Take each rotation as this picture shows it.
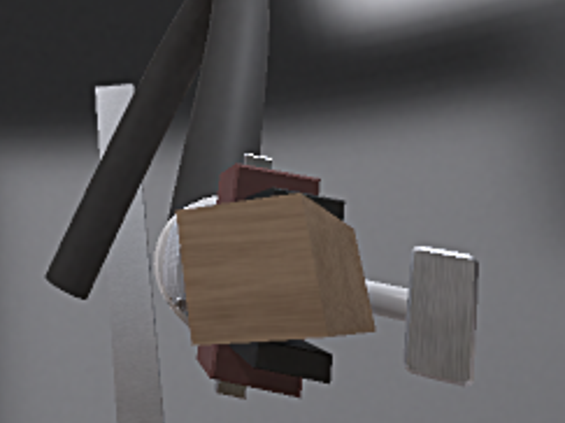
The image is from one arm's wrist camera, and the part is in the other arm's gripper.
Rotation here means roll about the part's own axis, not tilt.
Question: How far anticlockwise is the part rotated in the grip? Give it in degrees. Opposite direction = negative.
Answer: 16
